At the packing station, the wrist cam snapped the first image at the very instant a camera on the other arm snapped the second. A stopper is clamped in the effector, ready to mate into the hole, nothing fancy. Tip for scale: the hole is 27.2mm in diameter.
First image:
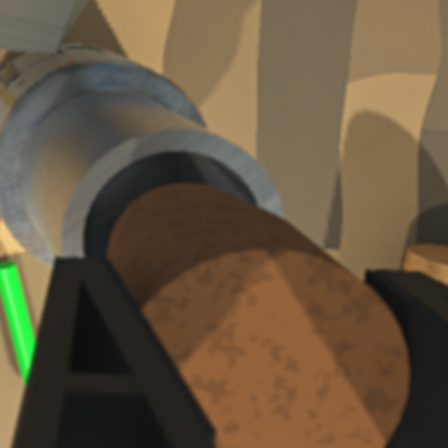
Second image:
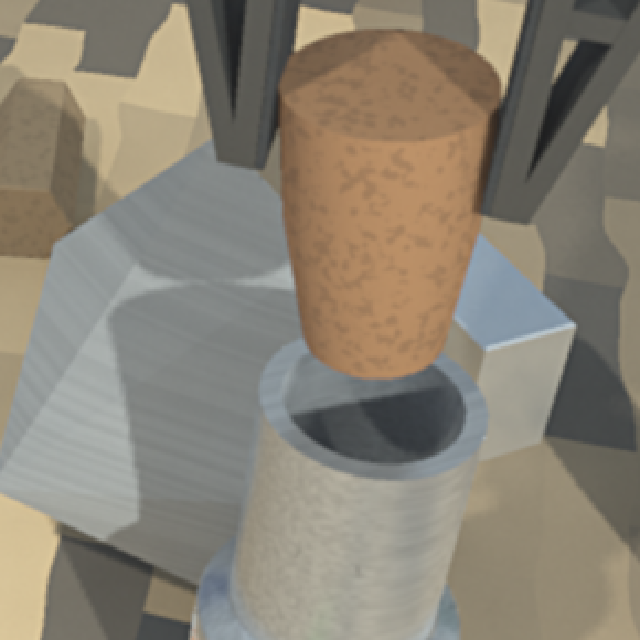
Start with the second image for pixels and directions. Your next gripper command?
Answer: Tilt the stopper's back end 6° right, pivoting on its tip. Shift the stopper 2.0 mm right and 1.2 mm toward the camera. Then guide it straight in.
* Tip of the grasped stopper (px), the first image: (182, 252)
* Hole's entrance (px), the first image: (172, 238)
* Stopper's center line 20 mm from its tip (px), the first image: (215, 306)
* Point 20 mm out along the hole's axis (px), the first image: (217, 281)
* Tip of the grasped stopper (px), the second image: (374, 332)
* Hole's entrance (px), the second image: (374, 400)
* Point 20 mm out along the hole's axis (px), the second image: (397, 290)
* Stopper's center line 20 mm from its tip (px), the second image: (381, 215)
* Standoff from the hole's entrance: 11.3 mm
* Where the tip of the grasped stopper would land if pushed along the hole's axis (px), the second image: (361, 392)
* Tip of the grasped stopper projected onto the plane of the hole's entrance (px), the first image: (159, 230)
